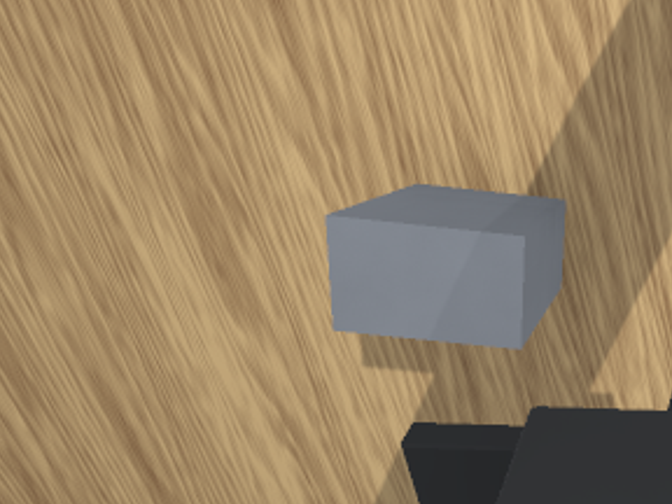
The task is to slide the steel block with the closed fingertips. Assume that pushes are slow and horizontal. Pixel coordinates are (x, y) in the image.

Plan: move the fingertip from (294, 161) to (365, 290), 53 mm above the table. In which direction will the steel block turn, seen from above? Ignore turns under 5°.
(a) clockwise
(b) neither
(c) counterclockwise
c
